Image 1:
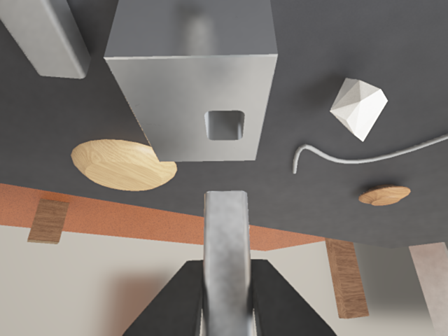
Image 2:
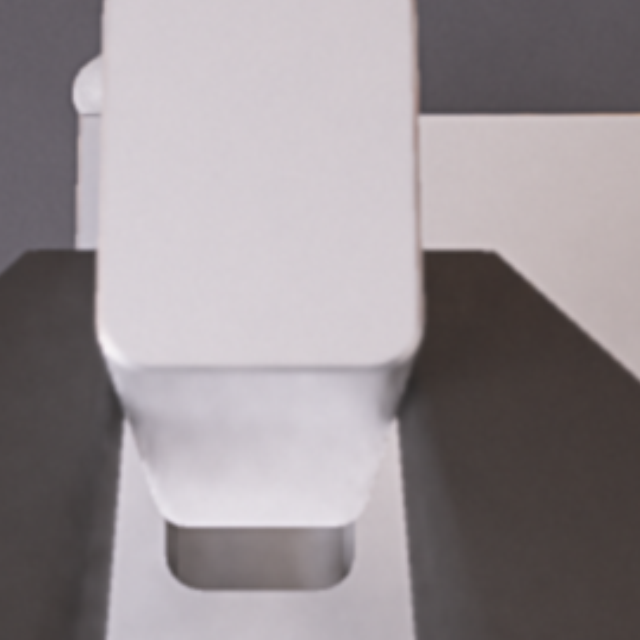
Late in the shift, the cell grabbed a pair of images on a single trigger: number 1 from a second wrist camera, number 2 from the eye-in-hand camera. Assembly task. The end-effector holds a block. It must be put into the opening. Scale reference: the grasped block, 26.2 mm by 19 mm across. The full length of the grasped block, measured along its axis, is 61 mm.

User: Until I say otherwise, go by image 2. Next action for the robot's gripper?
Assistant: It's lined up and straight, so push it straight in.
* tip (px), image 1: (225, 200)
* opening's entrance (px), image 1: (224, 126)
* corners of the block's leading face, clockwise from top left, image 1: (204, 191), (246, 190), (243, 207), (208, 208)
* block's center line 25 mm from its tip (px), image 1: (226, 254)
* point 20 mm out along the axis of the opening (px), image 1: (225, 158)
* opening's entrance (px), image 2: (260, 463)
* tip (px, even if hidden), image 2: (261, 381)
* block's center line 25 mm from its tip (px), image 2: (260, 310)
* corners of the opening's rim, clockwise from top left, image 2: (167, 340), (353, 340), (356, 590), (164, 590)
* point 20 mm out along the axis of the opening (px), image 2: (260, 428)
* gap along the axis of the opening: 42.7 mm
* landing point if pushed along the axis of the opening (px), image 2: (261, 465)
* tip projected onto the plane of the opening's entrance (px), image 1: (224, 126)
